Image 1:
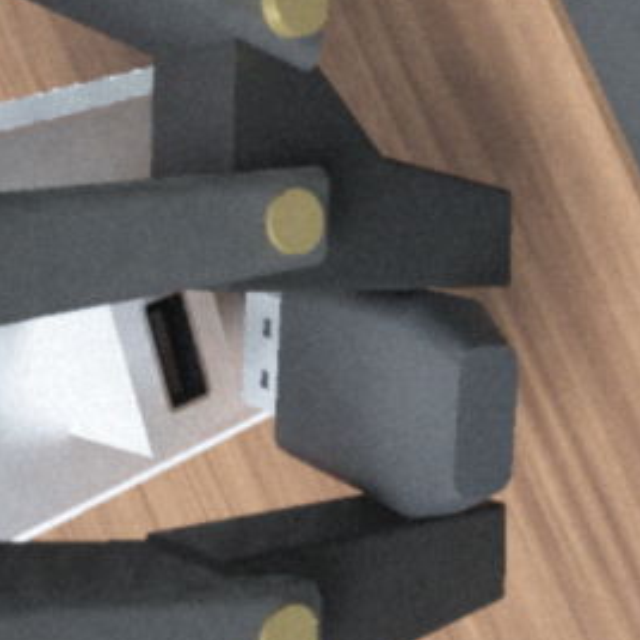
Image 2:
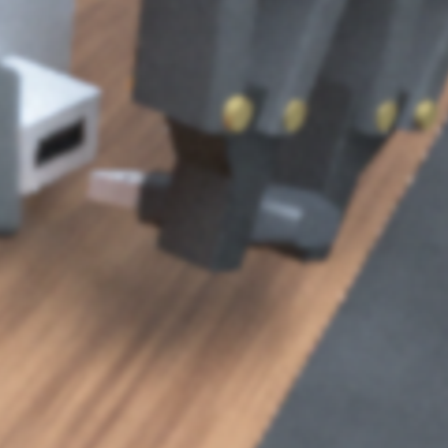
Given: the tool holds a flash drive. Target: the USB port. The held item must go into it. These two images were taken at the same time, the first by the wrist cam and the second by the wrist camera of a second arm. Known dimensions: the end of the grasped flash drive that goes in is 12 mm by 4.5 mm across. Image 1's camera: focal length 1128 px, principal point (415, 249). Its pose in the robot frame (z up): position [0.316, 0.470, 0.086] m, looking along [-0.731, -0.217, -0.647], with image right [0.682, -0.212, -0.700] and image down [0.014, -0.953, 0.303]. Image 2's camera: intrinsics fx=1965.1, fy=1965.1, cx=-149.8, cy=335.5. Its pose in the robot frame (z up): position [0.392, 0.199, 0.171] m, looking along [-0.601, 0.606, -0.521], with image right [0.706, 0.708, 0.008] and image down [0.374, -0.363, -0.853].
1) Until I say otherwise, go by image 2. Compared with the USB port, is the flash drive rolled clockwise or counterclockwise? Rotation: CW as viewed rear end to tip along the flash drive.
Clockwise
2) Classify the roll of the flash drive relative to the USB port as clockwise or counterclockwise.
Clockwise
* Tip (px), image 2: (110, 185)
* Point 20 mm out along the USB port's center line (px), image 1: (282, 365)
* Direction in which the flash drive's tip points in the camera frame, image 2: [-0.69, -0.21, 0.69]
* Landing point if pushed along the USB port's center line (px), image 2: (58, 163)
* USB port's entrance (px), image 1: (176, 349)
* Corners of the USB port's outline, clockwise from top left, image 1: (143, 304), (180, 290), (208, 392), (172, 409)
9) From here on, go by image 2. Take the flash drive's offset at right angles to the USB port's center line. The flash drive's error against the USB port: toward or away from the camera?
Away
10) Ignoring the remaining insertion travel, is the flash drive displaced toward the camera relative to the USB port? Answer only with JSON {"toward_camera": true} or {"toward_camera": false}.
{"toward_camera": false}
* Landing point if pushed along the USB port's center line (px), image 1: (204, 337)
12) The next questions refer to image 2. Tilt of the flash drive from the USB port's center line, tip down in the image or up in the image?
Down
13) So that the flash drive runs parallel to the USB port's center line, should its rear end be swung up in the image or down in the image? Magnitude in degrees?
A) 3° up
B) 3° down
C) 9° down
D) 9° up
C
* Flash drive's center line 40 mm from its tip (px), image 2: (316, 226)
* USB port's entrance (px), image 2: (60, 142)
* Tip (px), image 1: (262, 345)
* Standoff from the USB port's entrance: 11 mm
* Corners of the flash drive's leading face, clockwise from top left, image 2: (89, 171), (134, 171), (131, 197), (86, 198)
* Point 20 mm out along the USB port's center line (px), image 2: (154, 181)
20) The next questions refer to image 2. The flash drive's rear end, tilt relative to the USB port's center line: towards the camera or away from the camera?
Towards
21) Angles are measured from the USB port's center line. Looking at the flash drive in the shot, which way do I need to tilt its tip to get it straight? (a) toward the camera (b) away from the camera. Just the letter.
a
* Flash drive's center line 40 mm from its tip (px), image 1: (483, 420)
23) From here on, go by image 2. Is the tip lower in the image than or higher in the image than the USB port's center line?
Lower
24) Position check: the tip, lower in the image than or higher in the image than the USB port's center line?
Lower
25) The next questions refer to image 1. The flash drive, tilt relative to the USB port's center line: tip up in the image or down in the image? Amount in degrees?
Up, 5°
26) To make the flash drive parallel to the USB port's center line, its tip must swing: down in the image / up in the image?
Down
